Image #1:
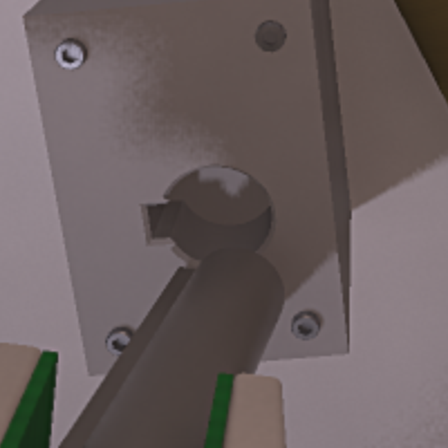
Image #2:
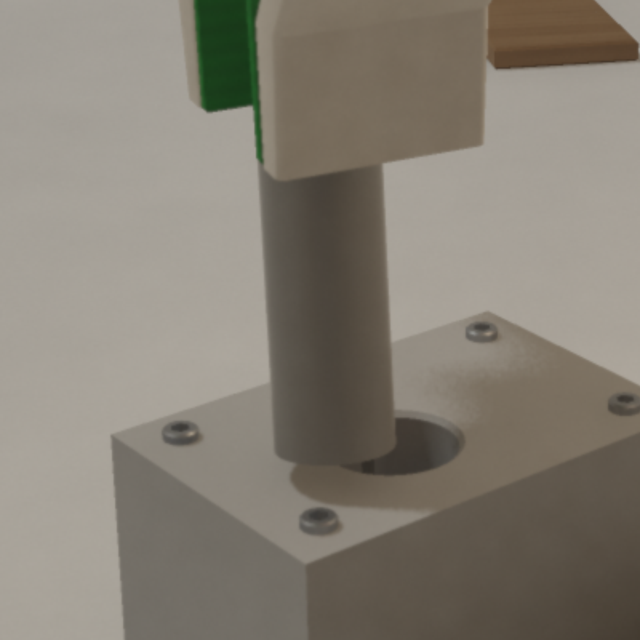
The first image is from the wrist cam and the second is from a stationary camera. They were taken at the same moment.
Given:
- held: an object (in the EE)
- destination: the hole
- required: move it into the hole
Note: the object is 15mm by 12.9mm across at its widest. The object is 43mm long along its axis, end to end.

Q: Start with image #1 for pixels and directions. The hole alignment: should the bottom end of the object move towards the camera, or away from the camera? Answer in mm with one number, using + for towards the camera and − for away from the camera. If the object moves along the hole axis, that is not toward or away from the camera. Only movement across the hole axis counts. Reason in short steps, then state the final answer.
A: Image #1: tip at (238, 291), hole at (217, 218)
Image #2: tip at (335, 446), hole at (392, 441)
Let g be the gap along the axis, d the offset away from image #1's camera, and s the offset to the right in image #1
s ≈ 5.0 mm
In image #1 it looks 8.4 mm out along the axis: 0.51 g + 0.86 d - 0.03 s = 8.4
In image #2 it looks -0.4 mm out along the axis: 0.89 g - 0.14 d - 0.43 s = -0.4
Solving: g = 3.2 mm, d = 8.0 mm
So: 8.0
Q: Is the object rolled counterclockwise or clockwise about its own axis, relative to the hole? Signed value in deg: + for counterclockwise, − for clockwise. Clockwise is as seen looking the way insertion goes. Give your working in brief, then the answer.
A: Across its tip, its midline runs from (185, 278) to (291, 304)
Matched to the hole, that would run from (185, 291) to (292, 291)
So it's rolled about 14° clockwise
So: -14
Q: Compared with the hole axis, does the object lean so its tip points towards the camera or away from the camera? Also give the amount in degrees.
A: away, 1 deg
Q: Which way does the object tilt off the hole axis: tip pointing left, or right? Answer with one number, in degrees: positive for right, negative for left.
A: 10
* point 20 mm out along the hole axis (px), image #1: (193, 308)
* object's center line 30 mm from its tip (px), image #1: (157, 443)
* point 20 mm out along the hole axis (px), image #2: (390, 275)
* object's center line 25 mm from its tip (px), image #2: (323, 217)
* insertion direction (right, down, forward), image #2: [-0.03, 0.92, 0.38]
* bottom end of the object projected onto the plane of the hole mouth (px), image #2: (335, 473)
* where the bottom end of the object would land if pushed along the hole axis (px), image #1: (241, 277)
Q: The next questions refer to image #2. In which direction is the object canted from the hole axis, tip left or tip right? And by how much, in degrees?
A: right, 2 deg
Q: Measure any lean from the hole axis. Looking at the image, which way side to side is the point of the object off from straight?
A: Right
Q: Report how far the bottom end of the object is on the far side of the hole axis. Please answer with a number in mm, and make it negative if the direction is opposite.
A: -7.1
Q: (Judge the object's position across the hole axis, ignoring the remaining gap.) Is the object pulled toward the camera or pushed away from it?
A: pulled
